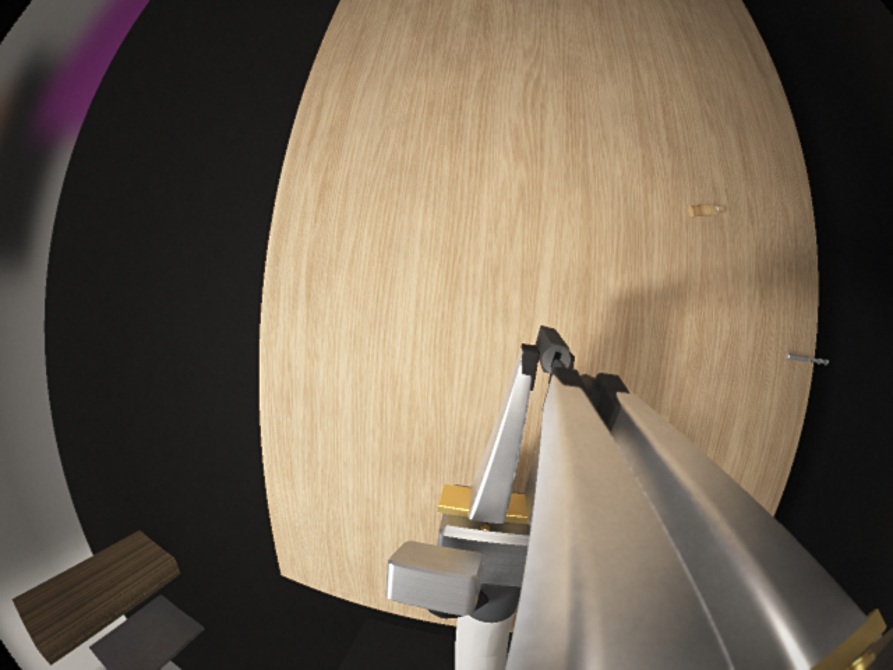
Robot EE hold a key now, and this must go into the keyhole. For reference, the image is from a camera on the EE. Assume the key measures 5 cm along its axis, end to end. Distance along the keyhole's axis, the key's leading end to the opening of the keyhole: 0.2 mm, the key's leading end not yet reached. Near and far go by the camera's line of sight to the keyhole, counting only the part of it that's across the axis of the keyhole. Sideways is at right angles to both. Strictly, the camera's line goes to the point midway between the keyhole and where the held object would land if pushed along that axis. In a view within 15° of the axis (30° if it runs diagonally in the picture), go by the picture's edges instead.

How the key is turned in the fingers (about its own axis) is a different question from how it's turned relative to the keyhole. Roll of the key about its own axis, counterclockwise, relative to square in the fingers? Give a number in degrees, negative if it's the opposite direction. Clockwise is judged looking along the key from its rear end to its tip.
-14.3
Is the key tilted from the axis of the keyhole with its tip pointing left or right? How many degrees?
Hard to tell from this view: probably between 12.0 degrees left and 22.0 degrees right. A closer look or another angle would help.
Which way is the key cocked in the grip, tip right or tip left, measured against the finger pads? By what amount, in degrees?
Hard to tell from this view: somewhere between 17.0 degrees left and 19.0 degrees right. A closer look or another angle would help.
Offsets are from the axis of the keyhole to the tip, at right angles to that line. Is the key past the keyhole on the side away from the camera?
Yes
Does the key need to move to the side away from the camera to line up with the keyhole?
No
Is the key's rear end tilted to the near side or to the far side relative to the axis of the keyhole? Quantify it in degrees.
Unclear from this view: somewhere between 7.0 degrees to the near side and 29.0 degrees to the far side. I'd look again from closer, or from another side.
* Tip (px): x=555, y=363
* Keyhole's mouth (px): x=556, y=360
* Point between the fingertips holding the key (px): x=580, y=393
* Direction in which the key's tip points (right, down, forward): [0.07, -0.24, 0.97]
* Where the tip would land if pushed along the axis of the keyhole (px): x=555, y=363
